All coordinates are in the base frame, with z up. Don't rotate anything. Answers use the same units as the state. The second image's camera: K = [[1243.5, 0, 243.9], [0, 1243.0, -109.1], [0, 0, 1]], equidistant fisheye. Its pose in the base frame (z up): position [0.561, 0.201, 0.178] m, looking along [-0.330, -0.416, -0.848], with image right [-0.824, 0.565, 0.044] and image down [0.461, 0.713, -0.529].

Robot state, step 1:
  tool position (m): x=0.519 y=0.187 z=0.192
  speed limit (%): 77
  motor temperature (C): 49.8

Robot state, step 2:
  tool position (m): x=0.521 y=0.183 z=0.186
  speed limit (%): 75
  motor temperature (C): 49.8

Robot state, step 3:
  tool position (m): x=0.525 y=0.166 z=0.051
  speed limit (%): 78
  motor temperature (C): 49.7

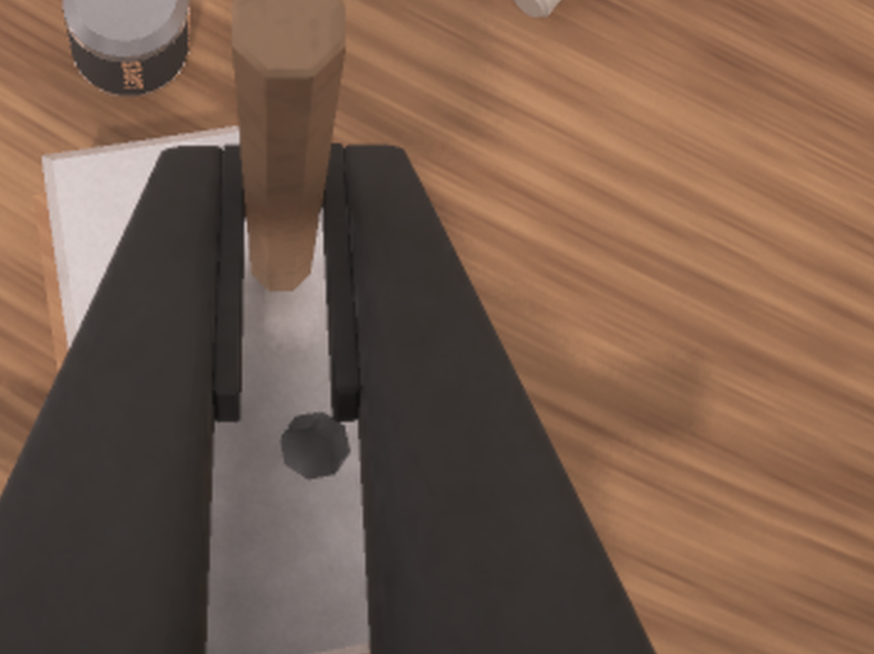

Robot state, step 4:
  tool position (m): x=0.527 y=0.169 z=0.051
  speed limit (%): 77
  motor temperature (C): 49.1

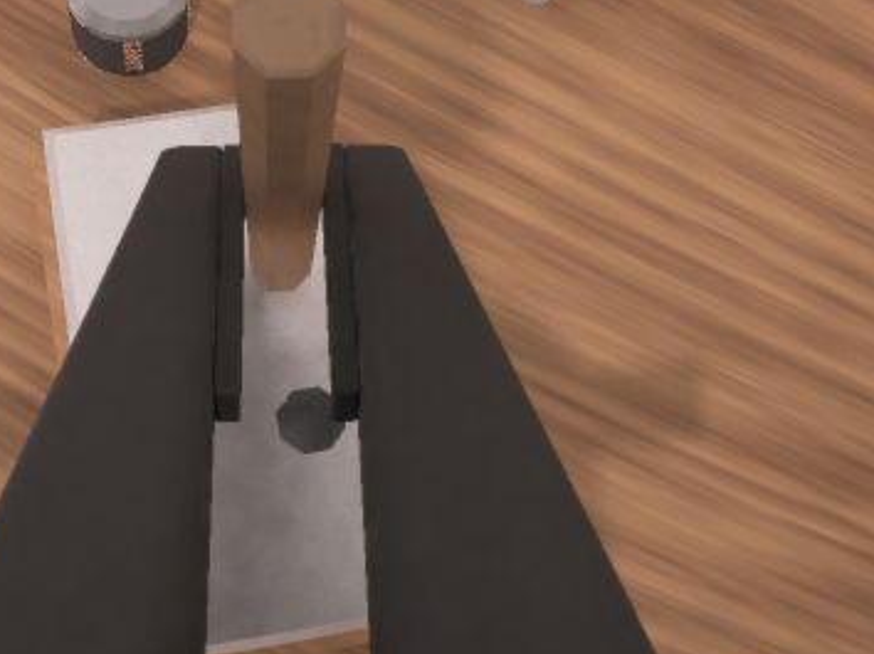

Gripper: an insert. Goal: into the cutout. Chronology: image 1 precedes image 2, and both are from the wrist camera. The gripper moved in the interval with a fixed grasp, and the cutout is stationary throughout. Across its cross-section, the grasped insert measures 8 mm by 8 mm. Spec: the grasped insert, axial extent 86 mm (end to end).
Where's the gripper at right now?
x=0.527 y=0.169 z=0.051
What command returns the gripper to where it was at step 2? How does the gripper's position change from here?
x=-0.006 y=0.014 z=0.135
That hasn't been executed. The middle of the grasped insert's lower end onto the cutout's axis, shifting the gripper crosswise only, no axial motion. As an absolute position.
x=0.536 y=0.189 z=0.051
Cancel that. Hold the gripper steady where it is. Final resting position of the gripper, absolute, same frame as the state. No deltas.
x=0.527 y=0.169 z=0.051
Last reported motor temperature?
49.1 C
